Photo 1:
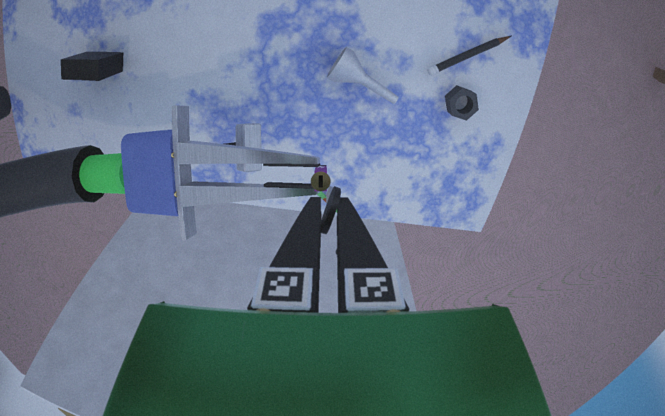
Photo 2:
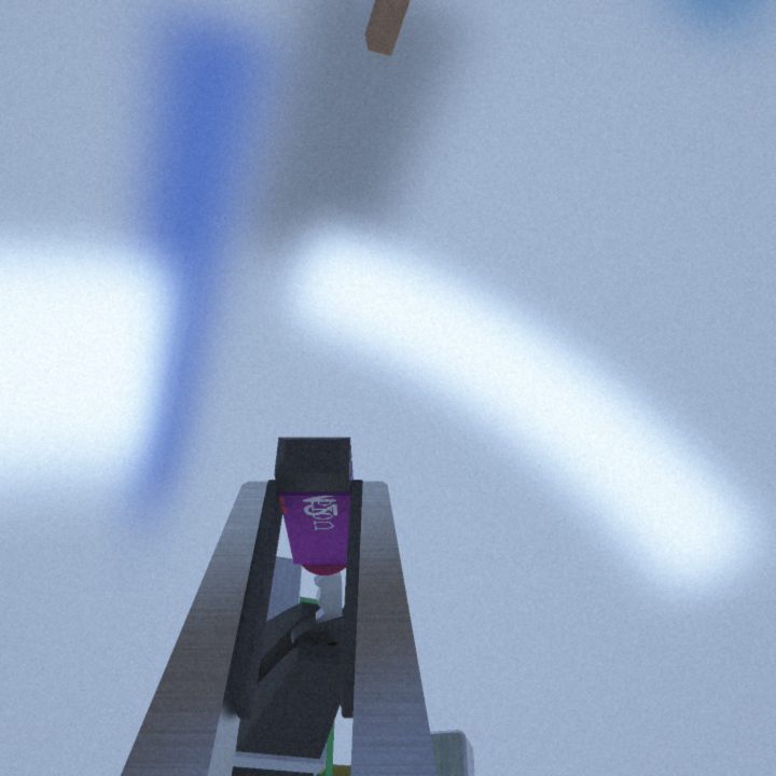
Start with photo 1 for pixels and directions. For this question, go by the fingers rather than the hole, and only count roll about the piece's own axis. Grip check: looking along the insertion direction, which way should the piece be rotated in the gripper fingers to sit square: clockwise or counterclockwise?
Counterclockwise
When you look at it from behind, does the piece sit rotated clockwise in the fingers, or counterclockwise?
clockwise
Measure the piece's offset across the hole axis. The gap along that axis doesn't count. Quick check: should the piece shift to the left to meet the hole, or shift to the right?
It should shift to the left.
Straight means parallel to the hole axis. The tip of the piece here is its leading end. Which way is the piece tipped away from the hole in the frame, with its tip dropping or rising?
rising
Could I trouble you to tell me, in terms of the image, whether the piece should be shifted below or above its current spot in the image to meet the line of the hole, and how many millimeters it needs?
Above, 2 mm
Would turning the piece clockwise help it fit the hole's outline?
No.
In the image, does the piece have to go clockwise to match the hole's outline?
No.
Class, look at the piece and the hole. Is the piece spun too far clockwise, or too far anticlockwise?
clockwise
